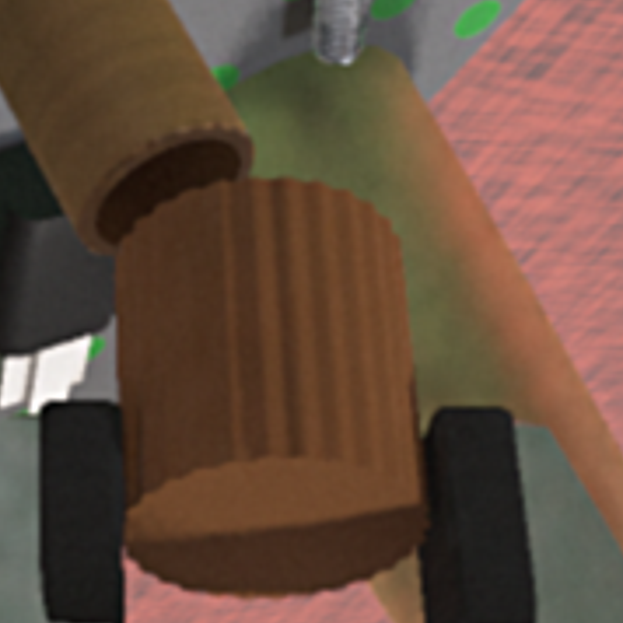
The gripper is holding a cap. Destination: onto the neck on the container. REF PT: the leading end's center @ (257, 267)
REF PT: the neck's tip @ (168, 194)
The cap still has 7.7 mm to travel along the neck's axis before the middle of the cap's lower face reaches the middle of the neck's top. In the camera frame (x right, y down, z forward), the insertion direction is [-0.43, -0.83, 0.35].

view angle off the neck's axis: 60 degrees
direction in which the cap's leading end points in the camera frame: [-0.02, -0.89, 0.45]
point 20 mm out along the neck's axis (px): (298, 422)
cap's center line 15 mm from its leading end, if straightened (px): (358, 440)
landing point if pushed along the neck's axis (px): (209, 183)

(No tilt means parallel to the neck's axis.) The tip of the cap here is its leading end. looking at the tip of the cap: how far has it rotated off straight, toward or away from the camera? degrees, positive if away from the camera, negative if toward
+12°

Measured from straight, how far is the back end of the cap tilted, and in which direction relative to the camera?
12°, toward the camera

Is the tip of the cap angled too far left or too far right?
Too far right

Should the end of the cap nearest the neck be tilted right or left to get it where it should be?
left

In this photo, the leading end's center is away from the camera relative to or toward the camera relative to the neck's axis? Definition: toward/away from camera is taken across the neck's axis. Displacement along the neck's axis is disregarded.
away
